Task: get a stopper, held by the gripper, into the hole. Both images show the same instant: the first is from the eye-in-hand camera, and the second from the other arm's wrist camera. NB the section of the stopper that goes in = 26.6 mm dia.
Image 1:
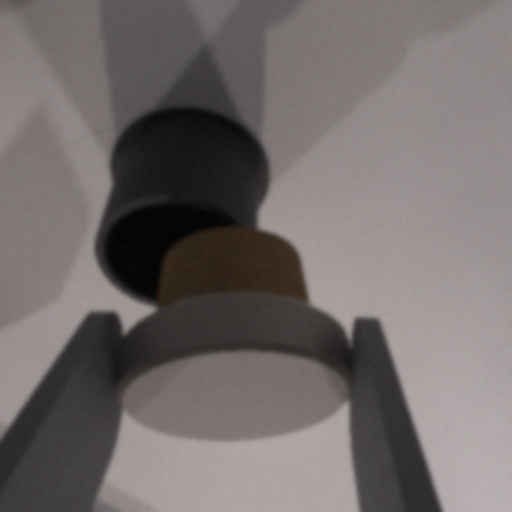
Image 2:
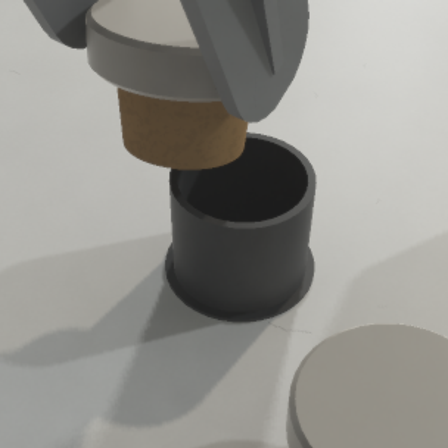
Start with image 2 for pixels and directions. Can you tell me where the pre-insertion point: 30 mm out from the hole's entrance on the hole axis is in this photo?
[247, 46]
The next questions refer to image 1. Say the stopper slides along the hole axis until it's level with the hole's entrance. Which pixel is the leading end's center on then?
[235, 240]
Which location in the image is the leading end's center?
[232, 266]
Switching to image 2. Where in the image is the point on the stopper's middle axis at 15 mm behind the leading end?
[186, 69]
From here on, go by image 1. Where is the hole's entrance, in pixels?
[175, 257]
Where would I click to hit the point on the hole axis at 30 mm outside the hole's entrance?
[151, 389]
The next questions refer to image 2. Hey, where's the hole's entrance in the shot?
[242, 177]
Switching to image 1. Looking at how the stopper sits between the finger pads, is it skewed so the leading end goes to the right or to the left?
Left
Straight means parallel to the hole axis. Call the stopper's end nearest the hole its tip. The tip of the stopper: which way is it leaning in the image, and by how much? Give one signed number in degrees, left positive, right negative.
6.6°
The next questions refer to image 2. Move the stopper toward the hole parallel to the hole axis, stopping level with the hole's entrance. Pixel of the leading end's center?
[184, 169]
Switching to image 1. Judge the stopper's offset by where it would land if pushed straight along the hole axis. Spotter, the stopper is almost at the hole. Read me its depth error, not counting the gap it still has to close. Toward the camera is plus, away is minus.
+6.3 mm
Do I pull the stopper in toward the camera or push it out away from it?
Push it out away from the camera, 6.3 mm.
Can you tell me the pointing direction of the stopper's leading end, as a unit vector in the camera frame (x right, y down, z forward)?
[-0.06, -0.79, 0.62]
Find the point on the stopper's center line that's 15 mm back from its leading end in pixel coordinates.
[235, 343]
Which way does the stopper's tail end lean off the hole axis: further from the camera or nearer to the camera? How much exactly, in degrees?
11.9° further
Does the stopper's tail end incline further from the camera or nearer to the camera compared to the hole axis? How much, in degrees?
11.9° further
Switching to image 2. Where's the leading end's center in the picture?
[183, 142]
